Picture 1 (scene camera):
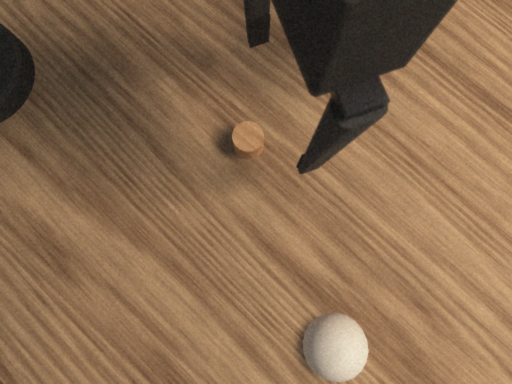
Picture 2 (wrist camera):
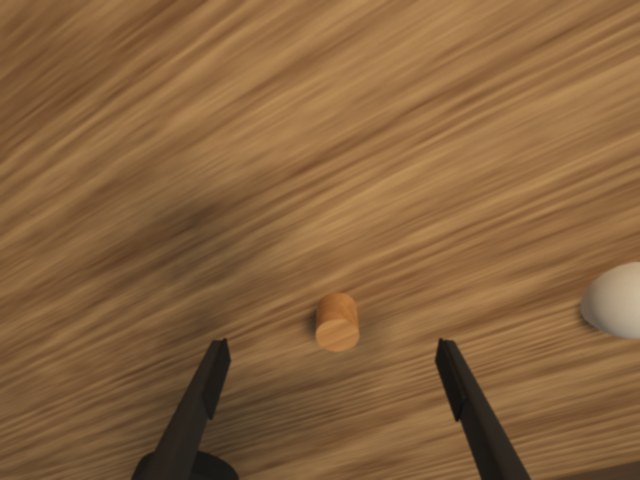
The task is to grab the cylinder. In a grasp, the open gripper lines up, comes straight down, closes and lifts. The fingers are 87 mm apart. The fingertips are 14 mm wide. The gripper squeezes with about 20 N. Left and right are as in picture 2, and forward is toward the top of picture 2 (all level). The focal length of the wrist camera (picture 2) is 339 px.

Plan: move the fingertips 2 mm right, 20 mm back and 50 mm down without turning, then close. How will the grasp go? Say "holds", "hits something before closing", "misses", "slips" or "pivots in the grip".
holds

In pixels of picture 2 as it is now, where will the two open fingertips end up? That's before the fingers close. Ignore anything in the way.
[258, 308] and [409, 307]

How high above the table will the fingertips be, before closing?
6 mm

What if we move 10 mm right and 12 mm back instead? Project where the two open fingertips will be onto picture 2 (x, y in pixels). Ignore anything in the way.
[254, 368] and [454, 369]

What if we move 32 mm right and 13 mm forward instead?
[304, 326] and [524, 326]
